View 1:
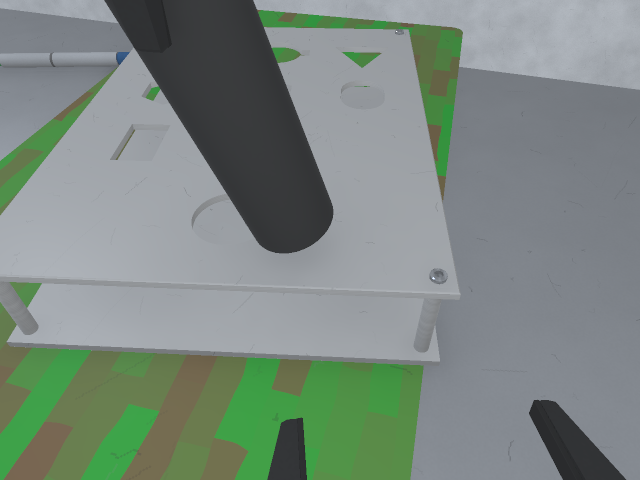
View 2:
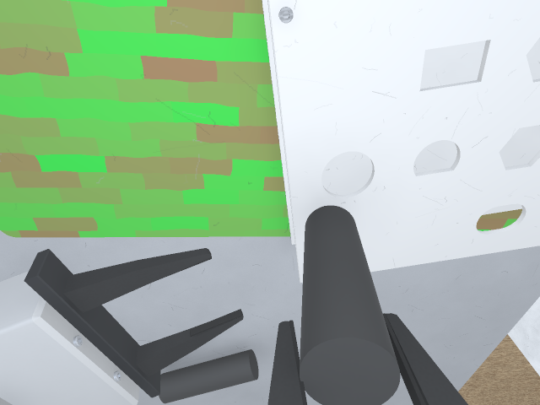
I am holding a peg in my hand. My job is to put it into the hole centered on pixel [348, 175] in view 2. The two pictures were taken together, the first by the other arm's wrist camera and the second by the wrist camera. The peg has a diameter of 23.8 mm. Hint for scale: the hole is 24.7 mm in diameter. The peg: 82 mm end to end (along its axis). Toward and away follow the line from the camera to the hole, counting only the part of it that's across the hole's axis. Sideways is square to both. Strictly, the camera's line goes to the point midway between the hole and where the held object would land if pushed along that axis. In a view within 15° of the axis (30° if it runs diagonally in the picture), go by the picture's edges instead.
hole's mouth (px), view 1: [231, 217]
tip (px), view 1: [292, 218]
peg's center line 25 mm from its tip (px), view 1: [260, 155]
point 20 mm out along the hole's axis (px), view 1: [221, 165]
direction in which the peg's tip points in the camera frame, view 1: [0.26, 0.58, 0.77]
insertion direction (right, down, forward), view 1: [0.00, 0.72, 0.70]
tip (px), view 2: [330, 228]
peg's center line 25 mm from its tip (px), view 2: [333, 255]
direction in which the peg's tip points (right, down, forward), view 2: [0.11, -0.36, 0.93]
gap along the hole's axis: 10.5 mm
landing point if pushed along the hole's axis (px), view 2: [325, 215]
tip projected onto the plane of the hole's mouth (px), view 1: [294, 245]

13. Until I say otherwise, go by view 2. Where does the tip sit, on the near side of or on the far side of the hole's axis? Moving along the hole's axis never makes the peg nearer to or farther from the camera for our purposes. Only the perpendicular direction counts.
far side

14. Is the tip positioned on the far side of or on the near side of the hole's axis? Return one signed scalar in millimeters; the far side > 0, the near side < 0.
16.2

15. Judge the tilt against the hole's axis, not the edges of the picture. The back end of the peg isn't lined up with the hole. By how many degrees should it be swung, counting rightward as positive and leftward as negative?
+4°

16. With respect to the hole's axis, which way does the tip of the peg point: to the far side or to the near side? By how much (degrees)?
17 degrees to the far side

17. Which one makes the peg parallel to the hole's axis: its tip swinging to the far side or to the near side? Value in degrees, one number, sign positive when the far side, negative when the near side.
-17
